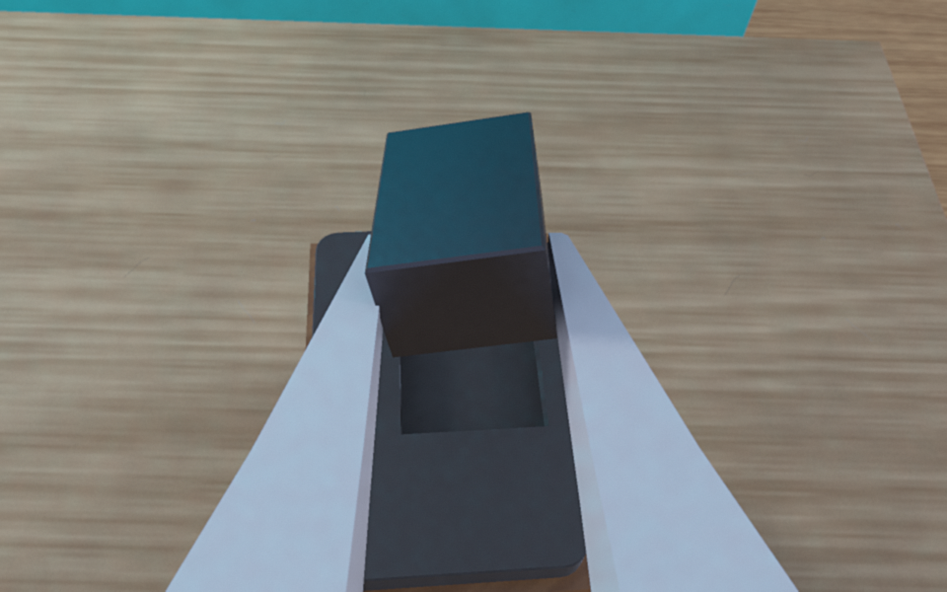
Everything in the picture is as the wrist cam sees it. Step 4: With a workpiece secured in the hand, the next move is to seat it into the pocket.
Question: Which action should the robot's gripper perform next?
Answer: Swing the workpiece's rear end 12° right and 16° closer to the camera, pivoting on its lower end. Roll it 3° counterclockwise, as seen from its rear end. Shift the workpiece 0.0009 m left. Then push it straight in.
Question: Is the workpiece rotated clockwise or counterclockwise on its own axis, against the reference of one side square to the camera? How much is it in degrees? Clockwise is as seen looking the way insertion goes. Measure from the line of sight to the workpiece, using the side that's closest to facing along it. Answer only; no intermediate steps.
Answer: 8° clockwise
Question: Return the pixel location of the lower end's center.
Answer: [474, 270]
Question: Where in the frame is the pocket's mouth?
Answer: [467, 335]
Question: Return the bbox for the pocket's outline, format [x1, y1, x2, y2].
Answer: [396, 250, 549, 434]
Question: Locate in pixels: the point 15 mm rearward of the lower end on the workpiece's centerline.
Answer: [463, 216]
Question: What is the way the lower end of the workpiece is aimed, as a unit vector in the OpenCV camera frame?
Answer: [0.16, 0.74, 0.66]
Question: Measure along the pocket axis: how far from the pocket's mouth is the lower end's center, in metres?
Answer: 0.0297 m
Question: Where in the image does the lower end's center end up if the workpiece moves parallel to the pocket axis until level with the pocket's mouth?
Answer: [471, 336]
